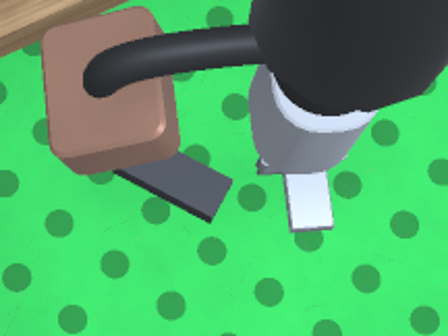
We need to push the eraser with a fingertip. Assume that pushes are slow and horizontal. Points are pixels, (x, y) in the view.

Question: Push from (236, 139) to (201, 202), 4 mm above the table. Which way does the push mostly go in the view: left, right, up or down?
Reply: down

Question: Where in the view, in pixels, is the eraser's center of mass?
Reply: (172, 176)

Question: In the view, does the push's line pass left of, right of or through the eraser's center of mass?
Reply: Right of it

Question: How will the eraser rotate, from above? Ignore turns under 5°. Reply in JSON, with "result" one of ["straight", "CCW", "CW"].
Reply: {"result": "CW"}
